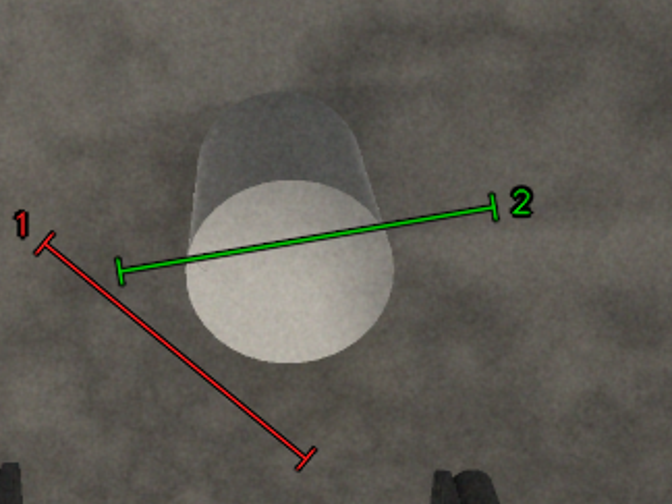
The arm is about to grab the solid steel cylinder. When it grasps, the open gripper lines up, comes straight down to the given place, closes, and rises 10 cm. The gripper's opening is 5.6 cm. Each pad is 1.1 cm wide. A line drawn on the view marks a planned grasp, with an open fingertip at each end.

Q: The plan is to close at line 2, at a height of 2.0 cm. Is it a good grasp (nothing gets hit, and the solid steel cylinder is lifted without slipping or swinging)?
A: Yes
